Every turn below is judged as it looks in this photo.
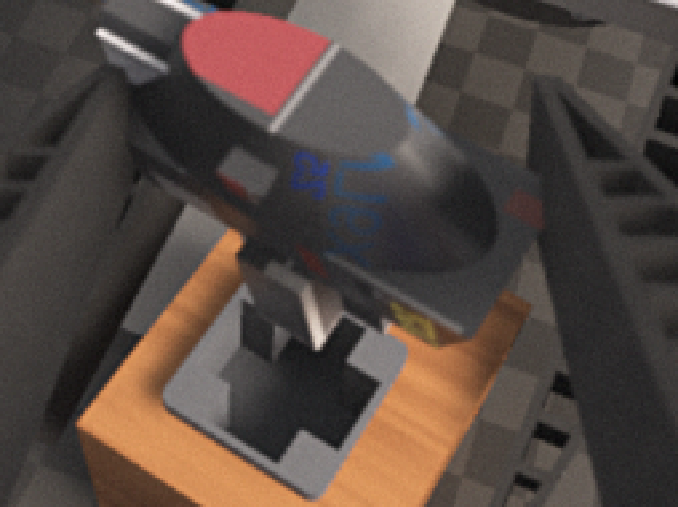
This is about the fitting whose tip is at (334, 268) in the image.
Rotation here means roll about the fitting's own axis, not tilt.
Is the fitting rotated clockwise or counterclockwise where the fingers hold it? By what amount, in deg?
Clockwise, 32 degrees
